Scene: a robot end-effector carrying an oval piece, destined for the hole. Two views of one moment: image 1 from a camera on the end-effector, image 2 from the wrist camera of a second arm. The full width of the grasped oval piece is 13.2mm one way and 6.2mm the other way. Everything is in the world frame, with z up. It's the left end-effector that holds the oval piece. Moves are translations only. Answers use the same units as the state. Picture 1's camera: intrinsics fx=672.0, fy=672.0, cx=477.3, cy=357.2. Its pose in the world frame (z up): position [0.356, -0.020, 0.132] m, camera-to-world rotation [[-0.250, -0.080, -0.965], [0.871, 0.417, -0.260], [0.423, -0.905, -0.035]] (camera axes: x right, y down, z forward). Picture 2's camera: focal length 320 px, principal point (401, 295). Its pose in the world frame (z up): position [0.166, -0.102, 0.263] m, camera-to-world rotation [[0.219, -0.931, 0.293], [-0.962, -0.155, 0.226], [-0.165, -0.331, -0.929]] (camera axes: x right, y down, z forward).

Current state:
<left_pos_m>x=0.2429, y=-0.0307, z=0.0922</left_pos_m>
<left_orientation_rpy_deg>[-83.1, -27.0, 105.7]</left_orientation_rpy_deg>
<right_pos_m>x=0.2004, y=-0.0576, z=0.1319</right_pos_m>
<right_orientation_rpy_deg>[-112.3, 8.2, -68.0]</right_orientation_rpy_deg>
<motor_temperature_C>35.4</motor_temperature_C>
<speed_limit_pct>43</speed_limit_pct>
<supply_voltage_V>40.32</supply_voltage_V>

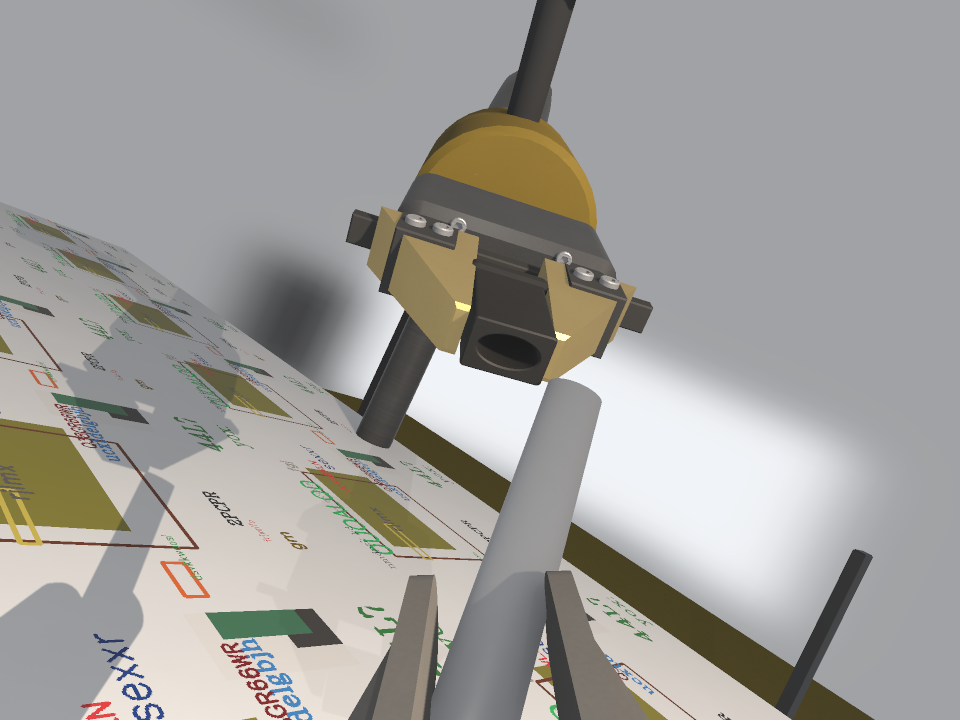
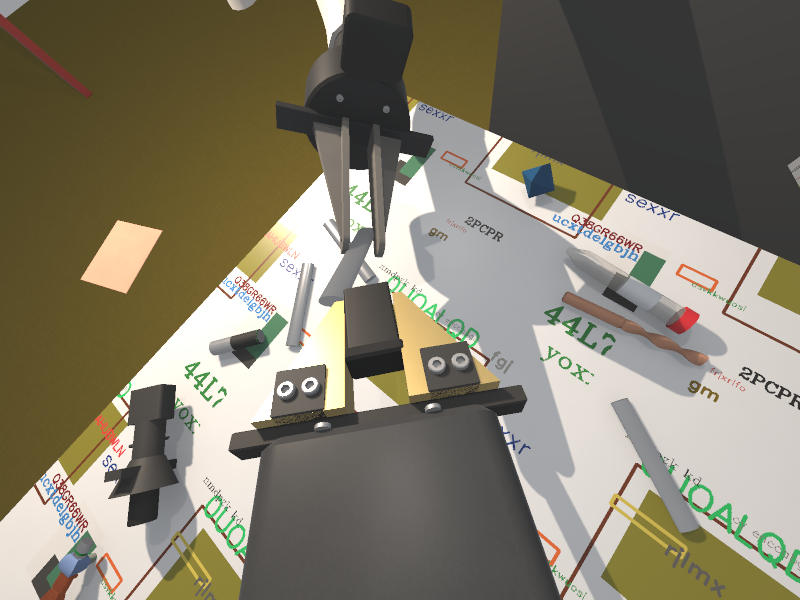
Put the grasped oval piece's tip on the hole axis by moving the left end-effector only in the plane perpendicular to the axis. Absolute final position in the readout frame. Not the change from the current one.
x=0.2513, y=-0.0463, z=0.0929
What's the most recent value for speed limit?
43%
